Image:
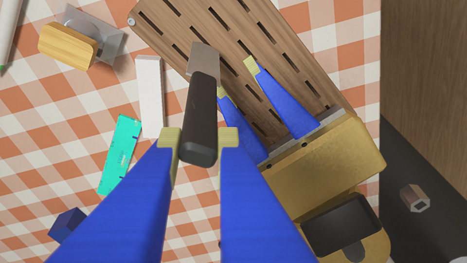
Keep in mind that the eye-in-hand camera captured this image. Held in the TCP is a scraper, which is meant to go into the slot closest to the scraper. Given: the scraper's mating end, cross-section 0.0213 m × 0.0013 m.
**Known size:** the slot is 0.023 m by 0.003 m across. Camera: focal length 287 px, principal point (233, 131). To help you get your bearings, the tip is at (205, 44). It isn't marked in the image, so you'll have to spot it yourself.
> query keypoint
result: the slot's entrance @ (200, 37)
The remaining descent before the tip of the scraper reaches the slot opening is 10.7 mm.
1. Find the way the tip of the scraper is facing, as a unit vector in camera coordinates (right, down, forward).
[-0.06, -0.56, 0.83]
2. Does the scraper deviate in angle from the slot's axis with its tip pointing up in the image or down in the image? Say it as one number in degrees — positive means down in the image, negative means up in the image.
-2
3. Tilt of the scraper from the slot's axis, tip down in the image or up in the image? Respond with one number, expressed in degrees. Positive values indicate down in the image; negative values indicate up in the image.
-2
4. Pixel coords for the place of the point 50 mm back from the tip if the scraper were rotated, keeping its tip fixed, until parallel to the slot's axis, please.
(202, 66)
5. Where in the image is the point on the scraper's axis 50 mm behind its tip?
(204, 68)
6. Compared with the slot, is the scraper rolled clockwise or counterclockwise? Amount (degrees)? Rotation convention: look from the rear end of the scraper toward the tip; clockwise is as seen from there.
Counterclockwise, 24°
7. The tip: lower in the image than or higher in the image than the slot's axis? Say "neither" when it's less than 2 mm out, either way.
Lower
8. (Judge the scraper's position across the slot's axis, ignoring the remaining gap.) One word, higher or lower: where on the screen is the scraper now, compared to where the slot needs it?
lower
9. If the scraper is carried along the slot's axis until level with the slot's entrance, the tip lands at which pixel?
(206, 40)
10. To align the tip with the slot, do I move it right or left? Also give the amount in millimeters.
Left, 4.3 mm
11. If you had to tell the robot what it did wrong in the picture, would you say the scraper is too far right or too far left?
I'd say it's too far right.
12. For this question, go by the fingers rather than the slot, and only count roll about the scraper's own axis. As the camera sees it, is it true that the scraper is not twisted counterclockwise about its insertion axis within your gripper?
Yes
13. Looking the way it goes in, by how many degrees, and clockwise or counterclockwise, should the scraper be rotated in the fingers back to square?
It should be rotated 23° counterclockwise back to square.
